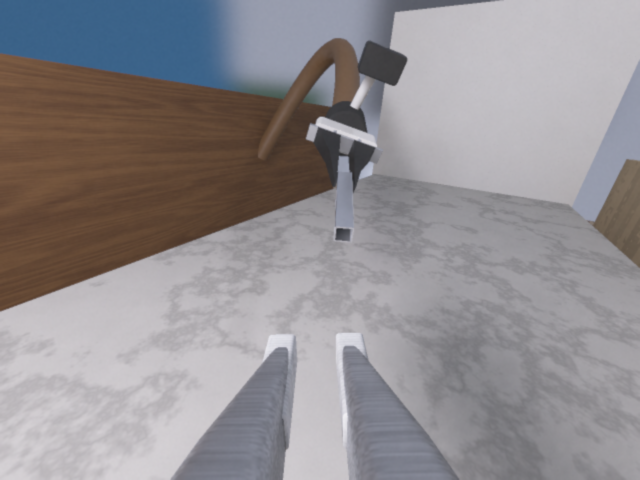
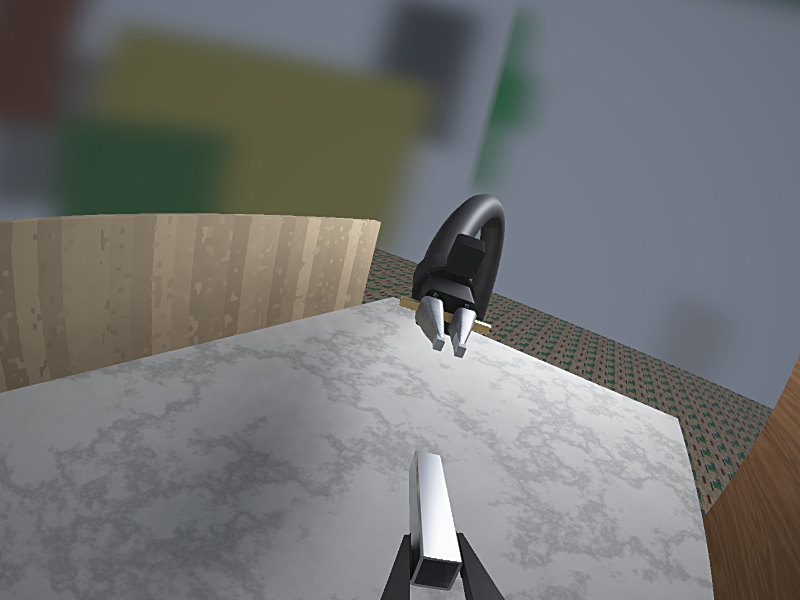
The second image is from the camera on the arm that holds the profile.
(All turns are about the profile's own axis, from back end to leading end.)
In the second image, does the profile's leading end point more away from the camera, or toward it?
away
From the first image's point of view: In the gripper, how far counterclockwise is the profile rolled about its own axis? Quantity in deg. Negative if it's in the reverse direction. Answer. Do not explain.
15
